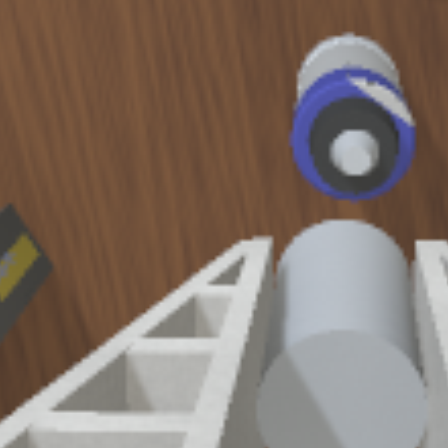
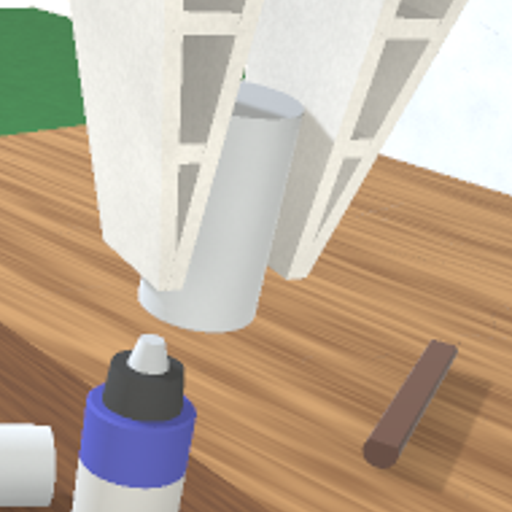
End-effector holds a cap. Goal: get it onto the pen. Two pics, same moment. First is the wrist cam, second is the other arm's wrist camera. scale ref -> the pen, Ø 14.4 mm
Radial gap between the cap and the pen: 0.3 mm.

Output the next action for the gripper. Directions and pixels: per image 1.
Tilt the cap's back end 4° toward the camera, pivoting on its leading end. Shift the cap 2.9 mm right and 13.7 mm toward the camera. Then guide it straight on.
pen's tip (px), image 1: (355, 160)
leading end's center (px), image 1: (343, 282)
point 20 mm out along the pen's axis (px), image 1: (359, 200)
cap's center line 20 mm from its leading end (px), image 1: (342, 355)
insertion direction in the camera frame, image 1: [-0.02, -0.10, 0.99]
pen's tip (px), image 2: (152, 339)
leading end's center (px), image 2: (196, 305)
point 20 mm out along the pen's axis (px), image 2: (170, 225)
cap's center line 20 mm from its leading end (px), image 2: (221, 180)
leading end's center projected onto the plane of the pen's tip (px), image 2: (183, 375)
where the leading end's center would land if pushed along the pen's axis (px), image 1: (341, 252)
